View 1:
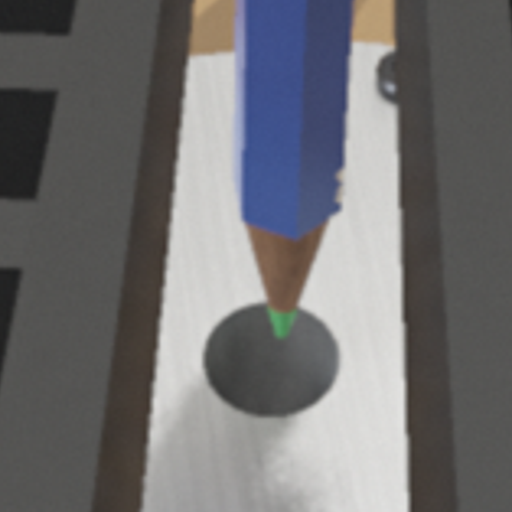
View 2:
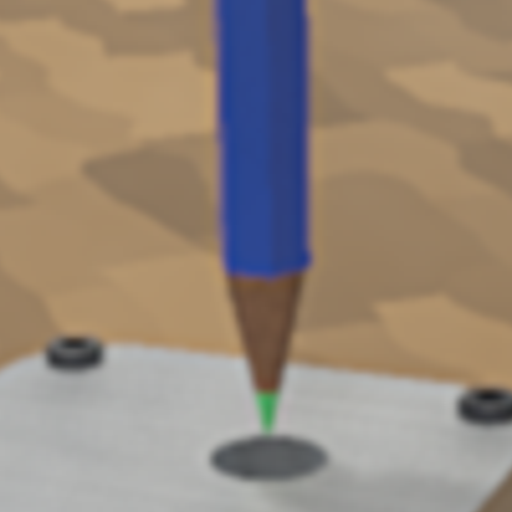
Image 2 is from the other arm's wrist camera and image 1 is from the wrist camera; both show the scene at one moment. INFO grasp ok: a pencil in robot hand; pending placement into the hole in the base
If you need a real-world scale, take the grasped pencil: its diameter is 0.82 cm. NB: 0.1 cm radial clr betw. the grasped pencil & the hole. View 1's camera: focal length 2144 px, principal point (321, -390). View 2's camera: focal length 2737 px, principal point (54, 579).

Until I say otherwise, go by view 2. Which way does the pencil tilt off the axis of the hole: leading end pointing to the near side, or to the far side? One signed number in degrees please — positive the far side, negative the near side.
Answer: 0.0
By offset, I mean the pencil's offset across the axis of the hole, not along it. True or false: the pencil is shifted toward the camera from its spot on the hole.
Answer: False
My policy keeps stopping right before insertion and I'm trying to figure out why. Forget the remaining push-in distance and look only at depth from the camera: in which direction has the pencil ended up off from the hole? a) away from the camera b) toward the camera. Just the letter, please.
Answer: a
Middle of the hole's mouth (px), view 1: (271, 358)
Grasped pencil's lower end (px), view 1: (282, 333)
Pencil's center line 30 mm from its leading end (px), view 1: (292, 39)
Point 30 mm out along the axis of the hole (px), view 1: (281, 68)
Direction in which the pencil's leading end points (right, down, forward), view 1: [-0.03, 0.84, 0.55]
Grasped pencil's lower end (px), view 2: (267, 430)
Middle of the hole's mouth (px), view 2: (268, 458)
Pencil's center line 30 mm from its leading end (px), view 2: (261, 86)
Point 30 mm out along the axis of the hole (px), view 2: (262, 116)
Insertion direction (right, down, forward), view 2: [0.05, 0.90, 0.43]
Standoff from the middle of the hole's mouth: 2 mm
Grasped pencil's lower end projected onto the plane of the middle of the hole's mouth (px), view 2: (268, 454)
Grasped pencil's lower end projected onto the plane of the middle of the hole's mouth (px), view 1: (281, 352)
